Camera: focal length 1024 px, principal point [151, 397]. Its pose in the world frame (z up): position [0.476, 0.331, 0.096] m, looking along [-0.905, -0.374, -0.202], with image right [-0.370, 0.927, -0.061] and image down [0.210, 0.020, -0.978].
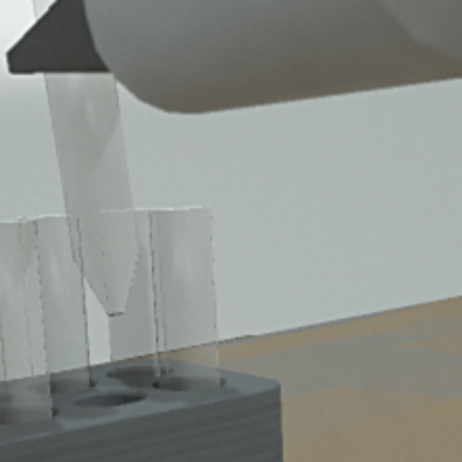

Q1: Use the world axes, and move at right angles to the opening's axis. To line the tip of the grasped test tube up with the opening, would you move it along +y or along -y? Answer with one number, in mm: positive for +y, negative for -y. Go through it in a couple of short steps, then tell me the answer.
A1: Move right ≈ -3.0 mm, along [-0.42, 0.91, 0.00]
Move farther from the camera ≈ 7.4 mm, along [-0.91, -0.42, 0.00]
y: -3.0 × 0.91 + 7.4 × -0.42 = -5.8 mm
Final answer: -5.8
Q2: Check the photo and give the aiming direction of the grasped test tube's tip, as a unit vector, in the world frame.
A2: [-0.07, 0.06, -1.00]
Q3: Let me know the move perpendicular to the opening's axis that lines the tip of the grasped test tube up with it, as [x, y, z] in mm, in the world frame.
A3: [-5.5, -5.9, 0.0]
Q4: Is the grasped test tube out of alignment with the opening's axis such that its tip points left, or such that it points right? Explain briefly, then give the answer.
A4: Tip at [115, 314]
50 mm back along its center line: [79, 76]
If it were straight, that would be at [99, 75]
The difference has a component of 19.7 px left
At about 4.83 px/mm, that's 19.7 / 4.83 = 4.1 mm
Its top leans asin(4.1 / 50) = 5° that way, so its tip points right
Final answer: Right
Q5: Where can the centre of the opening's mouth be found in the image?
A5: [108, 398]
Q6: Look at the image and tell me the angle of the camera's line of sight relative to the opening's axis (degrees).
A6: 78°
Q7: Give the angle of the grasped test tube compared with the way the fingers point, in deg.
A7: 90°
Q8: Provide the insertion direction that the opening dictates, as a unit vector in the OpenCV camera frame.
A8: [0.06, 0.98, 0.20]
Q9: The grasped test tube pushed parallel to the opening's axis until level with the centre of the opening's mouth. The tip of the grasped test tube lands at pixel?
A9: [121, 404]
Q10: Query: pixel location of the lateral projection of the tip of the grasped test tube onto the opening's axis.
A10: [101, 311]
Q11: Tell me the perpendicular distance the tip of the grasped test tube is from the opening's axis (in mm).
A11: 8.0 mm
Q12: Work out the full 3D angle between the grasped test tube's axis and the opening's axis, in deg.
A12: 5°
